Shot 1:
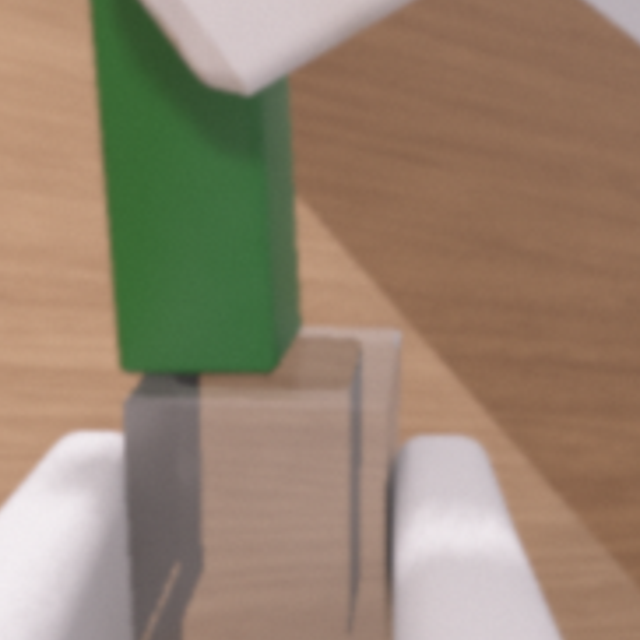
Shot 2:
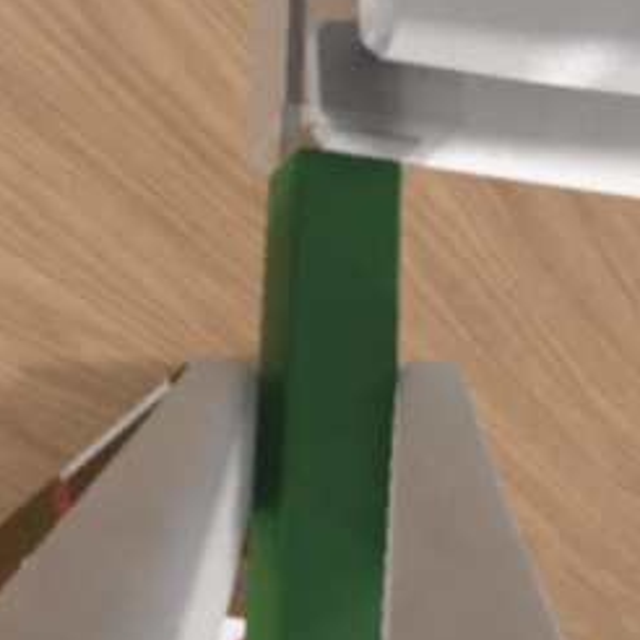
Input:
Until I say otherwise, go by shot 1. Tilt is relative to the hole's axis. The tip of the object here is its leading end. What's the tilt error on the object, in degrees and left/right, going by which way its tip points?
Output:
3° right
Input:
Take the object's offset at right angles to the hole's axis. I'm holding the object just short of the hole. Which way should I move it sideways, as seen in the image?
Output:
Right.
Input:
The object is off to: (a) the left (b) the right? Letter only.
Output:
a
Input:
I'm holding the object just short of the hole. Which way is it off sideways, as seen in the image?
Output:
Left.
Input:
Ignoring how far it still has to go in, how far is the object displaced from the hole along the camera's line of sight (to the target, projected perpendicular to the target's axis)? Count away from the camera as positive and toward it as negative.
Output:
+1.1 mm
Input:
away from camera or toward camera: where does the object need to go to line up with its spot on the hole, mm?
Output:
toward camera, 1.1 mm
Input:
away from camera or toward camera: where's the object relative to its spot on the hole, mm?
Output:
away from camera, 1.1 mm
